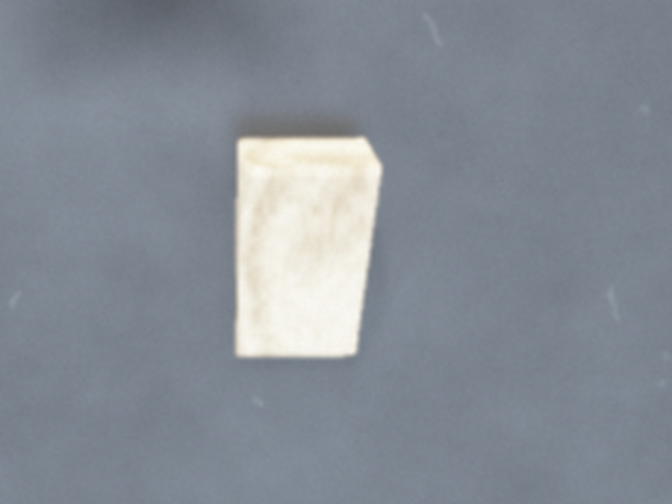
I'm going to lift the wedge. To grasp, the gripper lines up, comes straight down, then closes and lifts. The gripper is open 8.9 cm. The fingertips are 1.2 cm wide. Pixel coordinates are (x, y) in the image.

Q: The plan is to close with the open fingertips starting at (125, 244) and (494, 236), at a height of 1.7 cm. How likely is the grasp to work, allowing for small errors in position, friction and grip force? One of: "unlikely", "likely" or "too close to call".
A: too close to call
